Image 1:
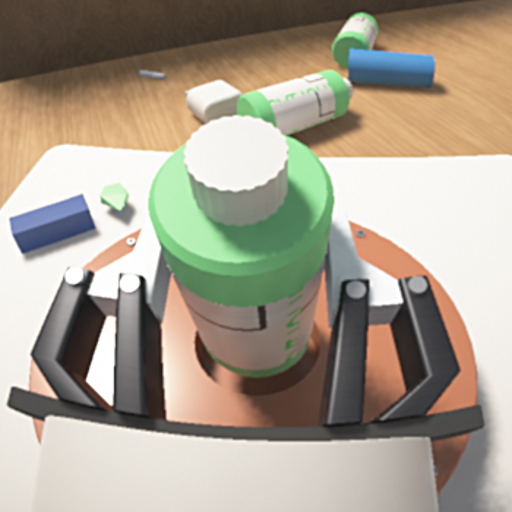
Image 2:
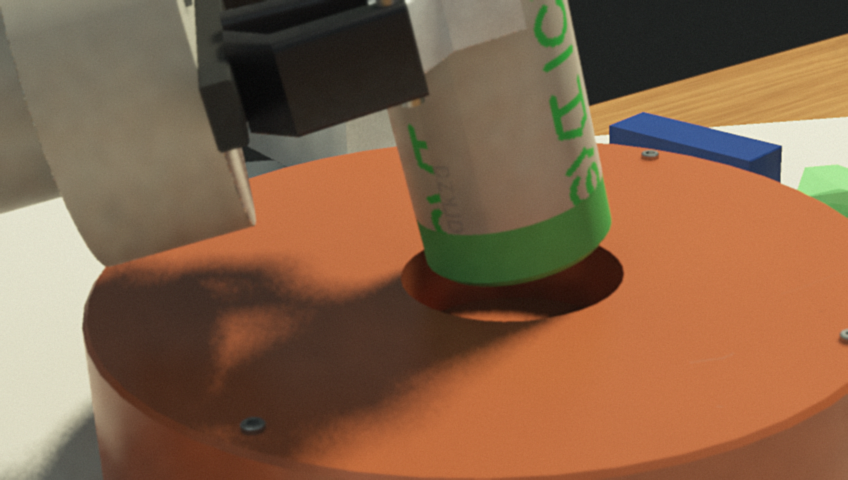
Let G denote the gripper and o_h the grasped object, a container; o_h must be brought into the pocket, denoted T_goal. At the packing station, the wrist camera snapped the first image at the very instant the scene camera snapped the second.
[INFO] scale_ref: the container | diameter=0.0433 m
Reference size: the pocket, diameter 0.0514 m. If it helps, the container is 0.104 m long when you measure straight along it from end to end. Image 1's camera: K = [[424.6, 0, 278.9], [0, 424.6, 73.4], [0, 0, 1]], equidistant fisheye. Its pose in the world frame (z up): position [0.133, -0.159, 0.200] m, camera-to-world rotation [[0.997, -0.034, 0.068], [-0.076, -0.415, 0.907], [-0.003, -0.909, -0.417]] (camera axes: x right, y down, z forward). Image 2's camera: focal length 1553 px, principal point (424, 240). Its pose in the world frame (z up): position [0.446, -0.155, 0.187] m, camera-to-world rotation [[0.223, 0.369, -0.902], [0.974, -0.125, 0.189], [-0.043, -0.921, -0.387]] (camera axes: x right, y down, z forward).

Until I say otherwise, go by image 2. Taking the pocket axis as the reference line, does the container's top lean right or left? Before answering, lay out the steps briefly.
Bottom at (519, 244)
30 mm back along its center line: (491, 124)
If it were straight, that would be at (517, 120)
The difference has a component of 25.5 px left
At about 4.52 px/mm, that's 25.5 / 4.52 = 5.6 mm
Its top leans asin(5.6 / 30) = 11° that way, so its bottom points right
Answer: left
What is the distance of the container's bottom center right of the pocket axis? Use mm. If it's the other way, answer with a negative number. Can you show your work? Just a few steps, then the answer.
Bottom at (519, 244), pocket at (511, 272)
Gap along the axis ≈ 6.8 mm
Pushed straight in, it lands at (520, 271)
Its miss has a component of 8.5 px right
Scale that way ≈ 4.34 px/mm
Offset = 8.5 / 4.34 = 2.0 mm
Answer: 2.0
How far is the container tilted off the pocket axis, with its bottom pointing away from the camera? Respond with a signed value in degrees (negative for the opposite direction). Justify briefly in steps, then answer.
If it were straight, the container would be seen about 67° from end-on
It's seen about 65° from end-on
Its top leans 67 - 65 = 2° closer to the camera, so its bottom points farther from the camera
Answer: 2
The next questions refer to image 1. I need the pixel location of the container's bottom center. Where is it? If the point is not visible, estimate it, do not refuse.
(256, 328)
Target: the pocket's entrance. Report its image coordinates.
(257, 340)
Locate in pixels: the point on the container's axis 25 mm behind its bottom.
(253, 304)
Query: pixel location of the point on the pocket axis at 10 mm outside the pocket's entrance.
(256, 328)
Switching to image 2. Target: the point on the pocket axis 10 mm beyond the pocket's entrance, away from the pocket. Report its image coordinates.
(511, 232)
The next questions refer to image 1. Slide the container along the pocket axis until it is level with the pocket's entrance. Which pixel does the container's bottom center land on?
(257, 336)
